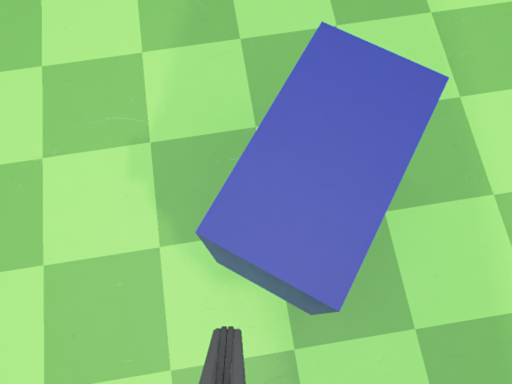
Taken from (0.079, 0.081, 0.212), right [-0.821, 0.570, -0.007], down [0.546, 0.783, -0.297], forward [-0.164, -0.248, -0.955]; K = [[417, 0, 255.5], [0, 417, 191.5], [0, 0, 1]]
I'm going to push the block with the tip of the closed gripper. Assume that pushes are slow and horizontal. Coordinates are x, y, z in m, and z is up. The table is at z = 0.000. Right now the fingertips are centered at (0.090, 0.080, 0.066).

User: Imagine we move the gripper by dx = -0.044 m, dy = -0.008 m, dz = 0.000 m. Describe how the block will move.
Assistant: It slides, and turns counterclockwise by about 10° (seen from above).
